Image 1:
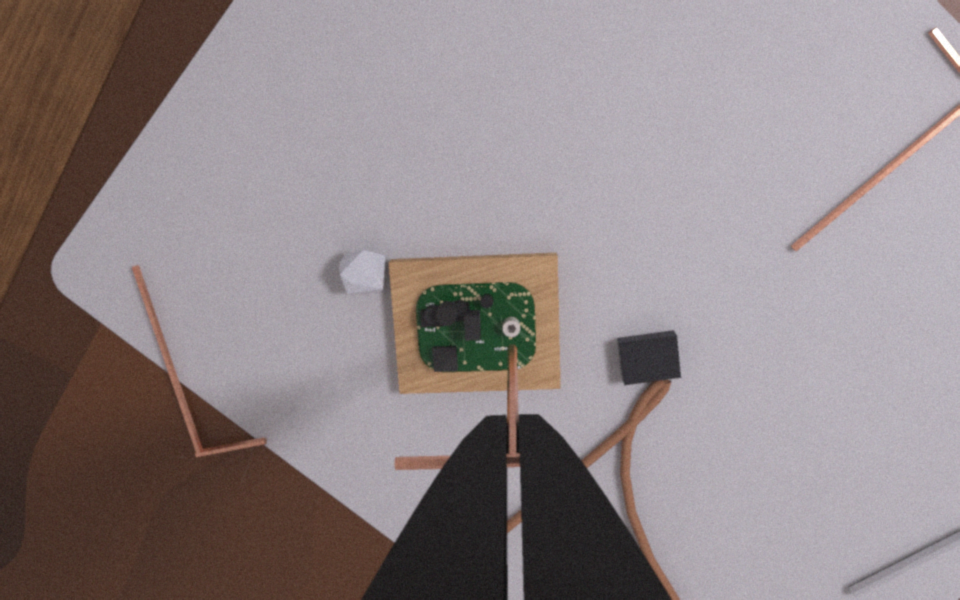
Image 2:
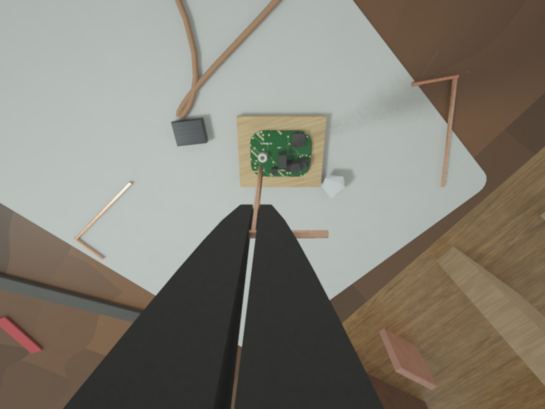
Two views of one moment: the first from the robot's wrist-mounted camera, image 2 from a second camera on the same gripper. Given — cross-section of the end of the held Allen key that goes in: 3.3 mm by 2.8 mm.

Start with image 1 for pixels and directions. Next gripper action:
It's lined up and straight, so push it straight in.
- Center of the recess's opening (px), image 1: (511, 328)
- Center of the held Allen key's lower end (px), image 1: (512, 348)
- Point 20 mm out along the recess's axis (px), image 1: (511, 346)
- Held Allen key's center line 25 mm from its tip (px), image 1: (512, 373)
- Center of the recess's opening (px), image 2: (262, 158)
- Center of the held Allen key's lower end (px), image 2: (261, 167)
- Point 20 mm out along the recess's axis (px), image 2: (261, 166)
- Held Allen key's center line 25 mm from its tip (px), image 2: (259, 180)
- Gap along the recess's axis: 0.0217 m
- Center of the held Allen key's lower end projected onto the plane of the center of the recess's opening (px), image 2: (262, 158)
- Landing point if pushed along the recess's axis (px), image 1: (511, 329)
